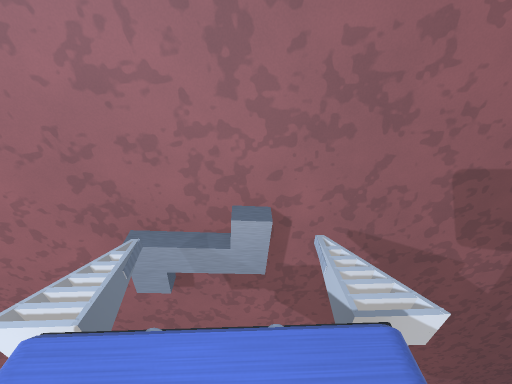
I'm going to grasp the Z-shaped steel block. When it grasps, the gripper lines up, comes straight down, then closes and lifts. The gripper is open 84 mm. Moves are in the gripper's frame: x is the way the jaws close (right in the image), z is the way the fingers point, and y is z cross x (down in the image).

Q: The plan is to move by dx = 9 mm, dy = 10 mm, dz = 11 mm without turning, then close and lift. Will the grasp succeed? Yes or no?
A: No

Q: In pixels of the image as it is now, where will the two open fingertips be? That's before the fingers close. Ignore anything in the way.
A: (171, 240) and (324, 237)

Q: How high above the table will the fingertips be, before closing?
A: 17 mm
